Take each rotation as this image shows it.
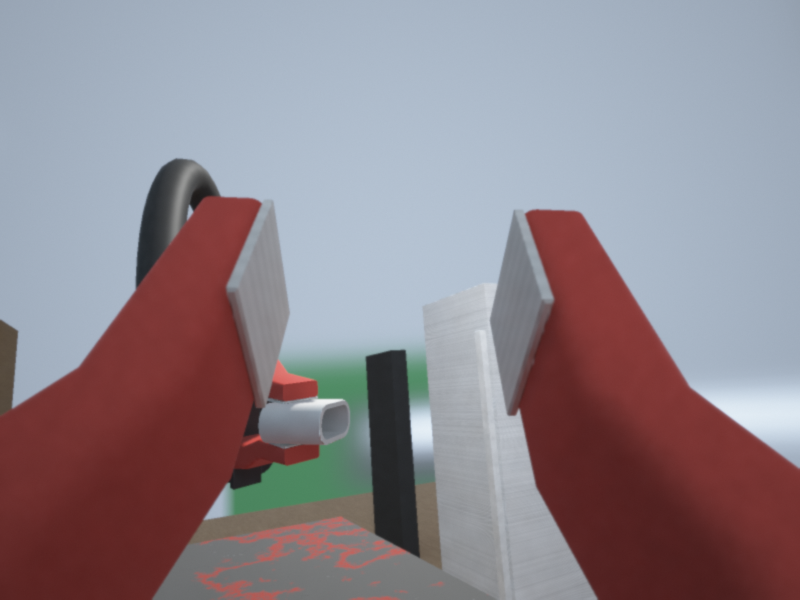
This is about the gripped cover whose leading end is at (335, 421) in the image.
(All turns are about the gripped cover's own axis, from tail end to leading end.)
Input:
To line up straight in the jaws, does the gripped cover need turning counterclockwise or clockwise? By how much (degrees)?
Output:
counterclockwise, 4°
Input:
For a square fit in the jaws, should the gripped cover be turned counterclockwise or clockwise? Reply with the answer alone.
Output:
counterclockwise
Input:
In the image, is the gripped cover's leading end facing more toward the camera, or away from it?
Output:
toward
